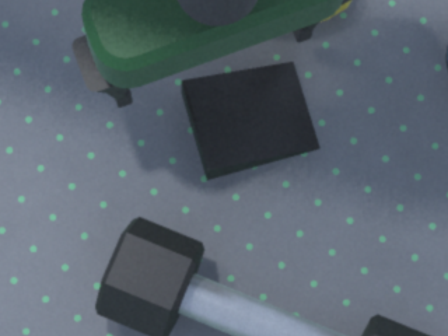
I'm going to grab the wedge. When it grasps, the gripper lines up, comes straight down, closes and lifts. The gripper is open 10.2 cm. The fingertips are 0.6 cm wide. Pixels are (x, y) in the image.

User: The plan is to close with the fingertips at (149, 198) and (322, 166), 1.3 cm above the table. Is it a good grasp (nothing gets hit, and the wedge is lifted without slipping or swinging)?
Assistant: No
